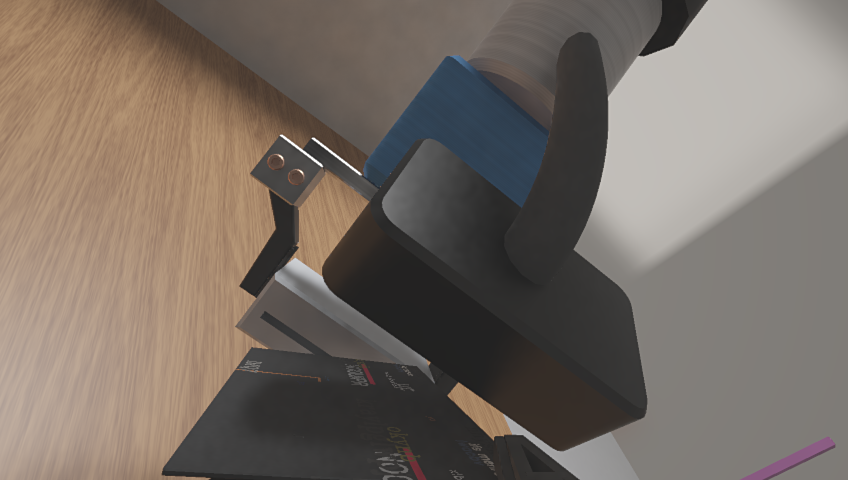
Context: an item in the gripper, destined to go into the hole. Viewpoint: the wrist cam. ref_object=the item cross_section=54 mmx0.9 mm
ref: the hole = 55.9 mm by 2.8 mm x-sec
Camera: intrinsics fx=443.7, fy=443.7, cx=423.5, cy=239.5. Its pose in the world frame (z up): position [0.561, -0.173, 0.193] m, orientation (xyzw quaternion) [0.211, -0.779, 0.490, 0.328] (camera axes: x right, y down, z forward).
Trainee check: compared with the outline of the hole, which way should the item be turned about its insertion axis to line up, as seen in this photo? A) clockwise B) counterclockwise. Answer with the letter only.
A

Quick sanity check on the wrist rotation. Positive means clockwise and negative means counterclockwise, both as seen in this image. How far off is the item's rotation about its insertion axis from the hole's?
-26°

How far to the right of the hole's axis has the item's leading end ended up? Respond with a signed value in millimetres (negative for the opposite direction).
1.6

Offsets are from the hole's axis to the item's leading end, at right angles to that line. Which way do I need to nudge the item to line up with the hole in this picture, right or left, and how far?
Left, 1.6 mm

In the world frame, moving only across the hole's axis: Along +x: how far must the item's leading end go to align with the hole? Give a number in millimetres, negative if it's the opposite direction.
-0.2

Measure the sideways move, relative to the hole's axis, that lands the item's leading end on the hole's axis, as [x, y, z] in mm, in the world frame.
[-0.2, 1.2, -3.2]

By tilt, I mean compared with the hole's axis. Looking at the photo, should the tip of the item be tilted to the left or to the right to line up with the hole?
To the right.

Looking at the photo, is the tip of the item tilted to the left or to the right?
To the left.

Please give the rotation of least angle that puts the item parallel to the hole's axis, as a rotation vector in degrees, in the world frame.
[-11, 2, 1]

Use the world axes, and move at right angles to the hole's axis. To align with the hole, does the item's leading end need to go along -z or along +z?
-z

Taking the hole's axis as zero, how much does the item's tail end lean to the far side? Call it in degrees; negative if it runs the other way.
-9

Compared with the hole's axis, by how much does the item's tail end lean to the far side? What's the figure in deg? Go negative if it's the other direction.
-9

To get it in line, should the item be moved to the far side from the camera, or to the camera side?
To the far side from the camera, 3.0 mm.

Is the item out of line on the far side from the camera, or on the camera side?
On the camera side, 3.0 mm.

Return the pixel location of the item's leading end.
[337, 358]

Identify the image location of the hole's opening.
[332, 361]

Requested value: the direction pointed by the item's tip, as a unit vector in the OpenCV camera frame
[-0.24, 0.05, 0.97]

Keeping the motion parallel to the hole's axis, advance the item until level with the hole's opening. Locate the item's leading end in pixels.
[338, 353]
